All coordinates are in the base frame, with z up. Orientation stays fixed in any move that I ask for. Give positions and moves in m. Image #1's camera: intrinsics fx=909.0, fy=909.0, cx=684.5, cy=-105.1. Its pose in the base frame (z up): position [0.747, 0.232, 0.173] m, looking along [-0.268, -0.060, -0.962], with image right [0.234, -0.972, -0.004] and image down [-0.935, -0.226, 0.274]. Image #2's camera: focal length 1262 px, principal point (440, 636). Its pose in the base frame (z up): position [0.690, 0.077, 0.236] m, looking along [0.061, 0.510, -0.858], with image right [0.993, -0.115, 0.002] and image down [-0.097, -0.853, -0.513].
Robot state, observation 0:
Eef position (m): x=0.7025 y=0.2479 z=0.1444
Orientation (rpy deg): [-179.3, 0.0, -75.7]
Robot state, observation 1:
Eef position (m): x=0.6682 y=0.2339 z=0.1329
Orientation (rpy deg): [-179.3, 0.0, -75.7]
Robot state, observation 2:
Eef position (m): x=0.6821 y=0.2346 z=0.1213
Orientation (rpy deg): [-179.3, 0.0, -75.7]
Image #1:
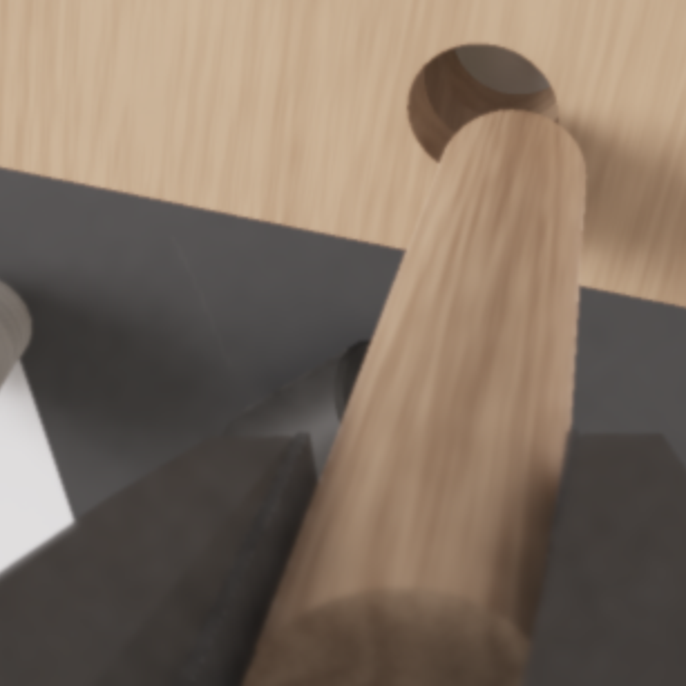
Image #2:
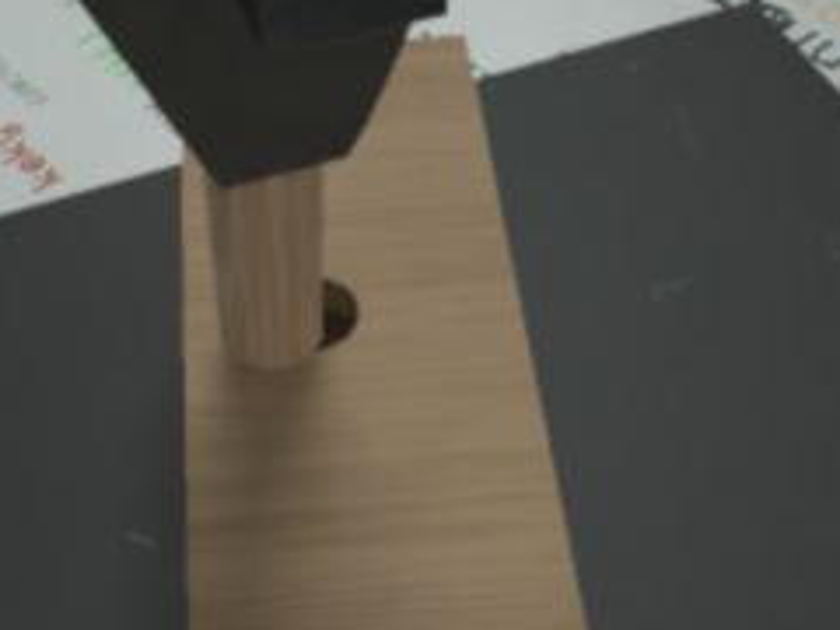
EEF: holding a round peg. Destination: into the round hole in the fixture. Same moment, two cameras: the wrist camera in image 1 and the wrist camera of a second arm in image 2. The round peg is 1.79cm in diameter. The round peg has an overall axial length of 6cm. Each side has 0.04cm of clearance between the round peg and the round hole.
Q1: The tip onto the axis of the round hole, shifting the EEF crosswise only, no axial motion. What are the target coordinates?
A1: x=0.6885 y=0.2400 z=0.1213
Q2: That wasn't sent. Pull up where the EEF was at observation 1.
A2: x=0.6682 y=0.2339 z=0.1329
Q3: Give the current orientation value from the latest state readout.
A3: [-179.3, 0.0, -75.7]
